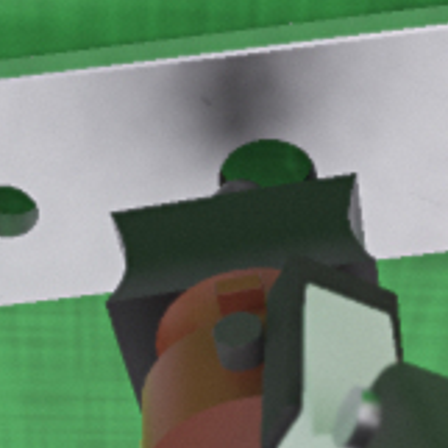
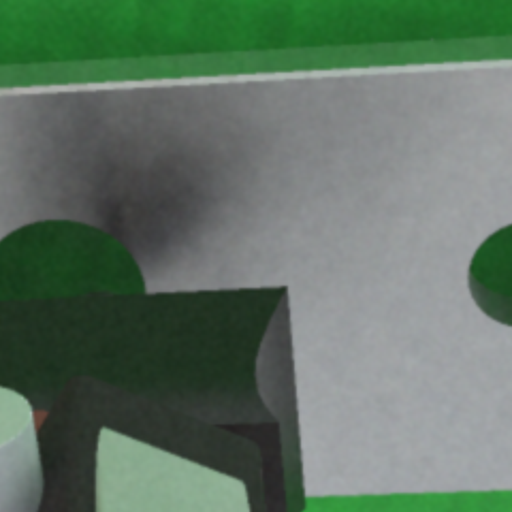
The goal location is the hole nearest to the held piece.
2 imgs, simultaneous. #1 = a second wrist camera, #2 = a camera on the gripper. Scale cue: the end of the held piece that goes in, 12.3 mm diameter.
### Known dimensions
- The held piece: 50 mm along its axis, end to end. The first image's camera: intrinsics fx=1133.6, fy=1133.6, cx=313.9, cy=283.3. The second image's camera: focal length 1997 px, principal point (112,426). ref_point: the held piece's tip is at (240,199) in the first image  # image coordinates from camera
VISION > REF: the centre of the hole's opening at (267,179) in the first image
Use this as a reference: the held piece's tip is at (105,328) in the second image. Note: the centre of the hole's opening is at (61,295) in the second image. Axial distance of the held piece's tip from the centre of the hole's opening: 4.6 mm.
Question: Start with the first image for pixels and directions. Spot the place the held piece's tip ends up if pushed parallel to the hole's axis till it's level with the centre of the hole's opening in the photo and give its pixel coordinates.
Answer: (239,179)
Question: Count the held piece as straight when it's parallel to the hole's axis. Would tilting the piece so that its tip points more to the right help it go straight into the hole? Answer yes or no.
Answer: yes
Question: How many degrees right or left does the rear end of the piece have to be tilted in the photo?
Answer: 1.5° left.
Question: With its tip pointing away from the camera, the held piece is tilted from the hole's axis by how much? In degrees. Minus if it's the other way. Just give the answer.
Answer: 2.2
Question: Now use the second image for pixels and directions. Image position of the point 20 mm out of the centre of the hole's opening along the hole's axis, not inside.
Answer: (34,426)
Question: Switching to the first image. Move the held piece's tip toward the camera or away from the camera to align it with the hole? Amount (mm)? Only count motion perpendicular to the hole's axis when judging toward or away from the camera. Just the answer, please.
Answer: away, 0.3 mm
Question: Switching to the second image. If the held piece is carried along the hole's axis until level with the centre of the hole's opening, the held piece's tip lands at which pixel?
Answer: (109,300)
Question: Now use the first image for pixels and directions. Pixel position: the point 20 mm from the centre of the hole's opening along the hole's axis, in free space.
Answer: (275,274)
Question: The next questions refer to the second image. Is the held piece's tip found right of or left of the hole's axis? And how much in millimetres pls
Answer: right, 4.0 mm
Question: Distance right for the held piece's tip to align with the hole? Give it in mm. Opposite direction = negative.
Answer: -4.0
